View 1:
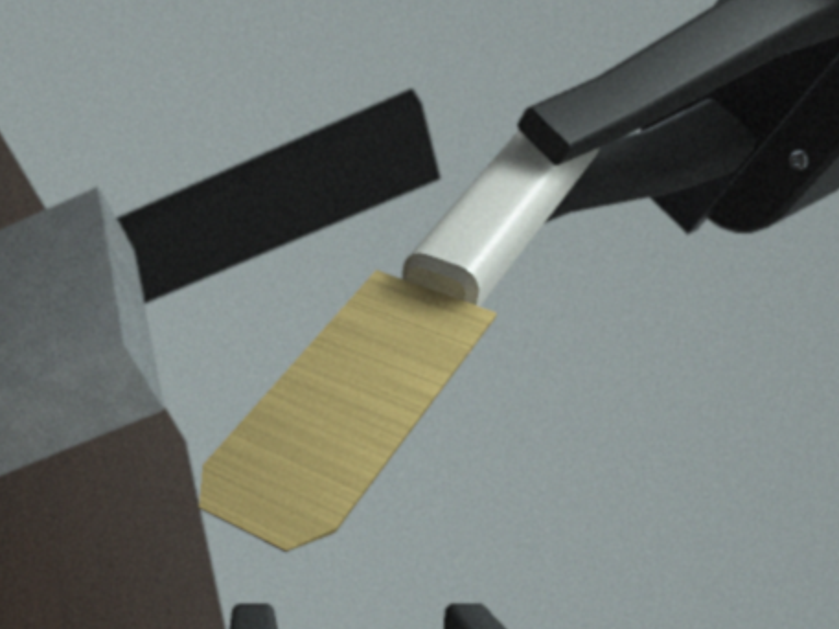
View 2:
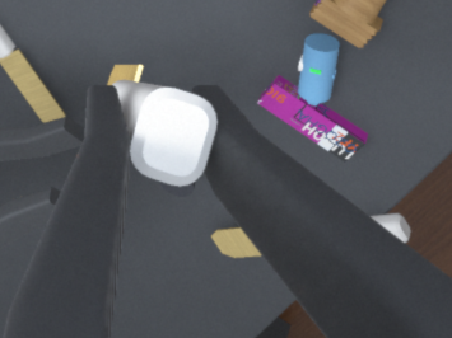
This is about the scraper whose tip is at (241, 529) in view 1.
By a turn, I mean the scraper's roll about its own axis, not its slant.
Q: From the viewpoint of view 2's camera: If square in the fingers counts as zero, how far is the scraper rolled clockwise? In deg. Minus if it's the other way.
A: 18
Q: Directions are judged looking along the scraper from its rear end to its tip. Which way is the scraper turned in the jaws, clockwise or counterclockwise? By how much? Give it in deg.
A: 18 deg clockwise
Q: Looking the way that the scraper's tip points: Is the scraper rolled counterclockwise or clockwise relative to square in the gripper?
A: Clockwise
